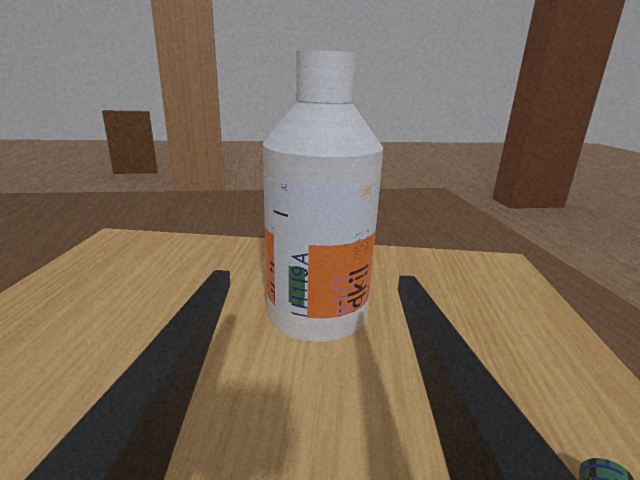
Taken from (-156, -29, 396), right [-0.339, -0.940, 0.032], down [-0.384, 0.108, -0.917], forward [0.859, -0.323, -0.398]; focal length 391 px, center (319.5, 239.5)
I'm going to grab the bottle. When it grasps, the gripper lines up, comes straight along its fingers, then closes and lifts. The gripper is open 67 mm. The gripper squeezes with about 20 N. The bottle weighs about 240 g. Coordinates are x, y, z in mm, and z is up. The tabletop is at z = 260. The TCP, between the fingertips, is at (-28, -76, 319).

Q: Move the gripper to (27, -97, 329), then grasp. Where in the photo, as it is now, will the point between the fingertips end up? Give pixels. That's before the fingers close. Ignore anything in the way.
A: (319, 209)

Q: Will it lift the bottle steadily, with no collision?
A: Yes.
